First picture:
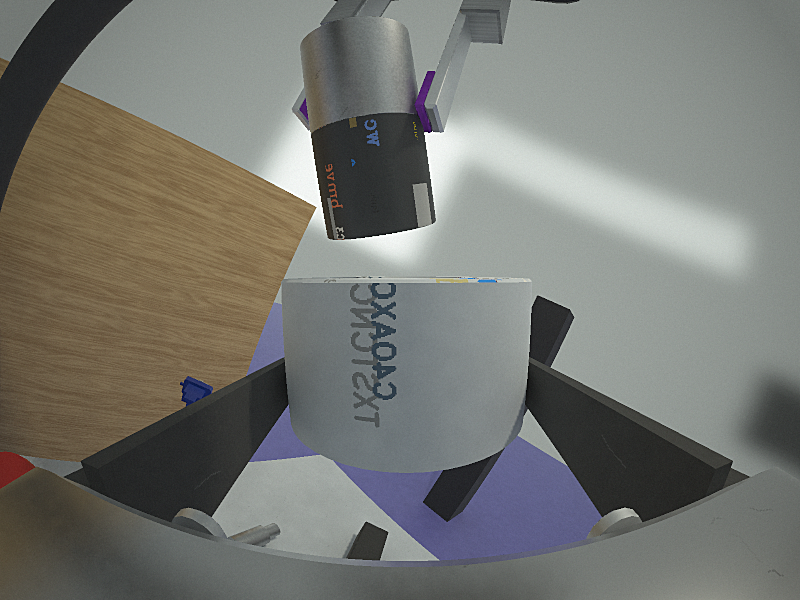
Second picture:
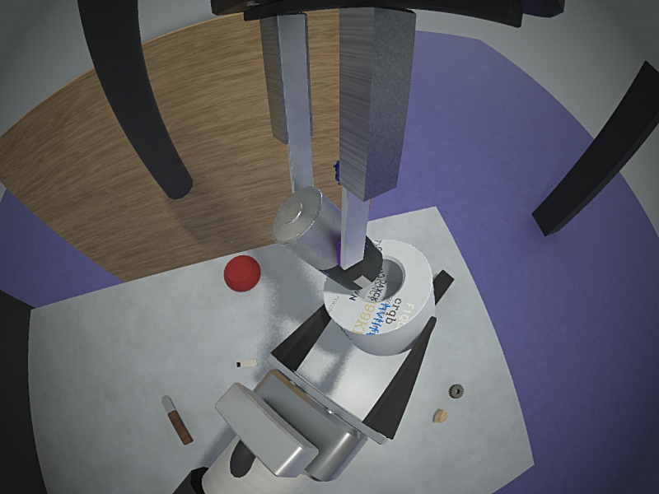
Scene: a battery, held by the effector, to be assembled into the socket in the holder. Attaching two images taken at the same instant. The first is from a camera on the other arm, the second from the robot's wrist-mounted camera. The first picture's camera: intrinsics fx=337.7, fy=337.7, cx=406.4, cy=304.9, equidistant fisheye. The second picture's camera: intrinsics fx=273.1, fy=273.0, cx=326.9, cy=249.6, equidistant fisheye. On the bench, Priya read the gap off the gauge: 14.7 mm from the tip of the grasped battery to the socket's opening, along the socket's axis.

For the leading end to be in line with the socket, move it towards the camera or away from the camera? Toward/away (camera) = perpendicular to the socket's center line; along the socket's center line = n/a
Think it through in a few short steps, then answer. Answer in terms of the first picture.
The first picture: leading end at (381, 228), socket at (404, 277)
The second picture: leading end at (359, 265), socket at (377, 277)
Let g be the gap along the axis, d the offset away from the first picture's camera, and s the offset to the right in the first picture
s ≈ -6.9 mm
In the first picture it looks 14.7 mm out along the axis: 1.0 g + 0.01 d = 14.7
In the second picture it looks -7.4 mm across the axis (right is positive): 0.74 d + 0.68 s = -7.4
Solving: g = 14.7 mm, d = -3.7 mm
=> away
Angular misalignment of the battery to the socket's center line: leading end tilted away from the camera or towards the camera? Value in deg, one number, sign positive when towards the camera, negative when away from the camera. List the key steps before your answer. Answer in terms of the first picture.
If it were straight, the battery would be seen about 98° from end-on
It's seen about 83° from end-on
Its rear end leans 98 - 83 = 15° towards the camera, so its leading end points away from the camera
=> -15
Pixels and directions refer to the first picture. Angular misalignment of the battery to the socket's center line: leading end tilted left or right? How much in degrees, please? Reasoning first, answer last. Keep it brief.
Leading end at (381, 228)
50 mm back along its center line: (358, 70)
If it were straight, that would be at (383, 85)
The difference has a component of 22.9 px left
At about 3.18 px/mm, that's 22.9 / 3.18 = 7.2 mm
Its rear end leans asin(7.2 / 50) = 8° that way, so its leading end points right
=> right, 8°
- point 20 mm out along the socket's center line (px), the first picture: (404, 213)
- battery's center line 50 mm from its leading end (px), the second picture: (308, 225)
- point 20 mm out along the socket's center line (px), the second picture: (369, 259)
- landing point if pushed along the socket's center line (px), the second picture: (365, 278)
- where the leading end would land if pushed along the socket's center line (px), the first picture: (381, 277)
